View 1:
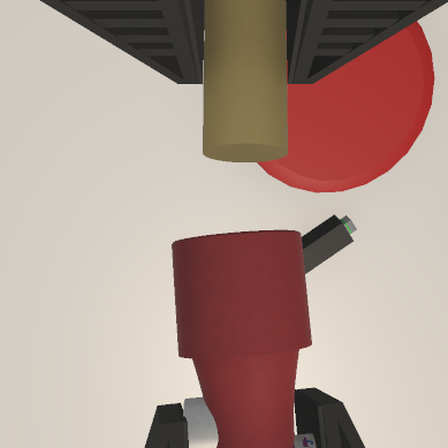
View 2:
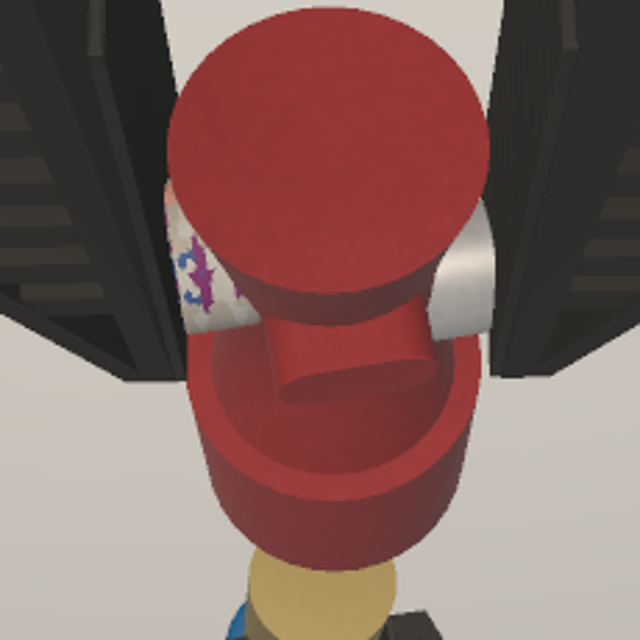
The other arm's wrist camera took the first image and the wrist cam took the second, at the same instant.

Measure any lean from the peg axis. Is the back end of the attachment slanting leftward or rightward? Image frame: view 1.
It slants rightward.
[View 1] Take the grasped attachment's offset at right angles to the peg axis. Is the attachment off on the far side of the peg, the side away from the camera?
Yes
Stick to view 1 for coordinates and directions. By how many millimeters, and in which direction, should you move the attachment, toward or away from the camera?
6.5 mm toward the camera
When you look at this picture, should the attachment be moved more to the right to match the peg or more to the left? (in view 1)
right
